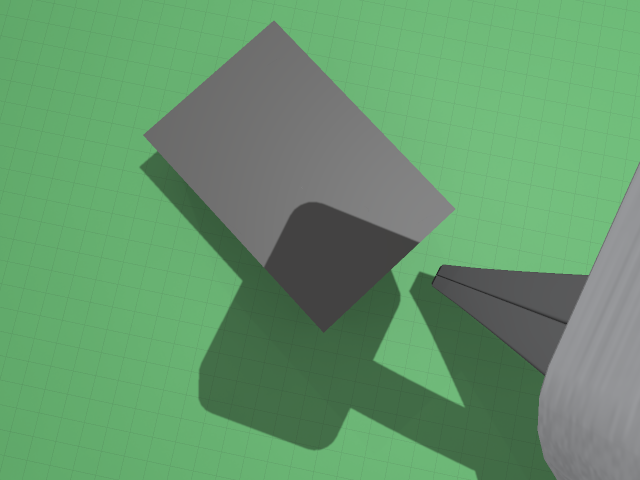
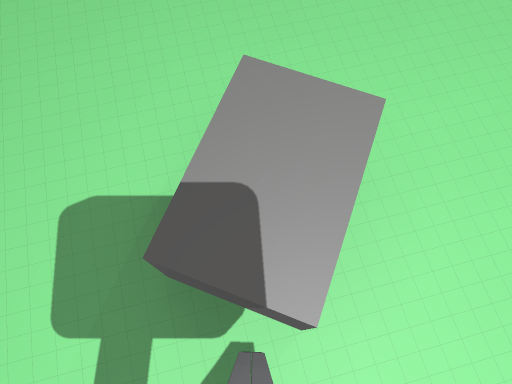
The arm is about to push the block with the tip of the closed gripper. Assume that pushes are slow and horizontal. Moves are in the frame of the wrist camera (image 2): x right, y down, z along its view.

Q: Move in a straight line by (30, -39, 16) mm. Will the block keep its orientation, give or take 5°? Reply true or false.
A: false
